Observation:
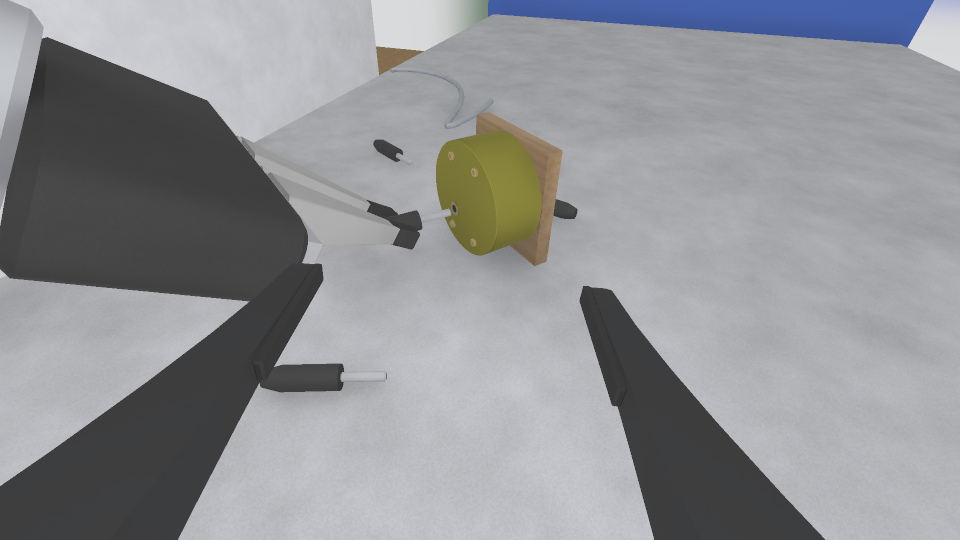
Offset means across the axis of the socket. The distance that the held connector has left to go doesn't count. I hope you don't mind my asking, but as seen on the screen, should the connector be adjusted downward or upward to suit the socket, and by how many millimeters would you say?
Upward, 1 mm
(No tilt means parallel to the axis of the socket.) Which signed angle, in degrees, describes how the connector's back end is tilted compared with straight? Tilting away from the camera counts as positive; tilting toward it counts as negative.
+8°
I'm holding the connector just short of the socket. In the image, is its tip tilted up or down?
Down
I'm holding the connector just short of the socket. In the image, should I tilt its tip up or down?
Up
